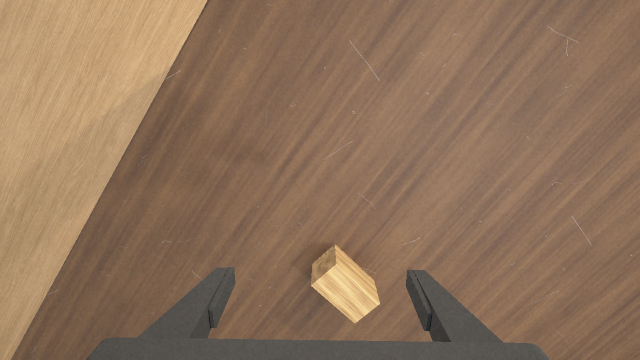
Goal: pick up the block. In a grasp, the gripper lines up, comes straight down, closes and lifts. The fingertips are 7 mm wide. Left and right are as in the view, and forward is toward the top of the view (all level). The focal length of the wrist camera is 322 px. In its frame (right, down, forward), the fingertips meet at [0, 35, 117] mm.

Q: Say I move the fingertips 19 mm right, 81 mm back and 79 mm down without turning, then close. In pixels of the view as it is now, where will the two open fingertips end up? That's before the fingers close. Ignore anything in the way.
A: [302, 313] and [395, 314]

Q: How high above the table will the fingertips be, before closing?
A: 37 mm

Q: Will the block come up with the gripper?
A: No

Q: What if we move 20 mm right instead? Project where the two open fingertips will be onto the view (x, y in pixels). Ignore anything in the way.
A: [290, 275] and [461, 277]

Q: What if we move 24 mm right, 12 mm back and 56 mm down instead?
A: [308, 234] and [423, 236]
